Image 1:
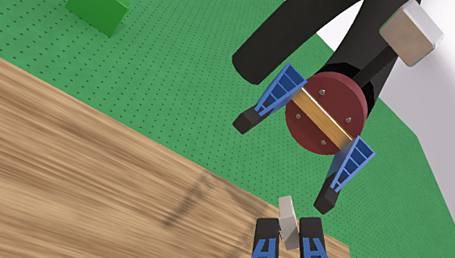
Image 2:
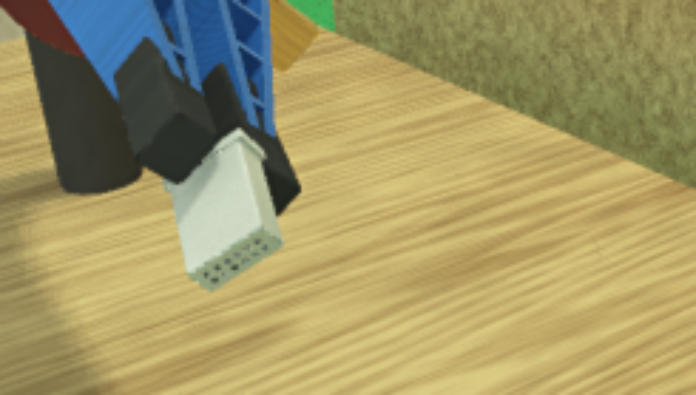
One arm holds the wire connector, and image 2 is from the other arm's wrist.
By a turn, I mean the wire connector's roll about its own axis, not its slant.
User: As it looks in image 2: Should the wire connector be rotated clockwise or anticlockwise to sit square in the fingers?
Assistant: Anticlockwise
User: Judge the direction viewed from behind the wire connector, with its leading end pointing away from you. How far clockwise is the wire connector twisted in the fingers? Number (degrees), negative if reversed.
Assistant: -11.5
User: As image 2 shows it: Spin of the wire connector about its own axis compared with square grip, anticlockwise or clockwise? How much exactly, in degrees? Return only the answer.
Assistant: 11.5 deg clockwise
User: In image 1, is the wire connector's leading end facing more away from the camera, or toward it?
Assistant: Away
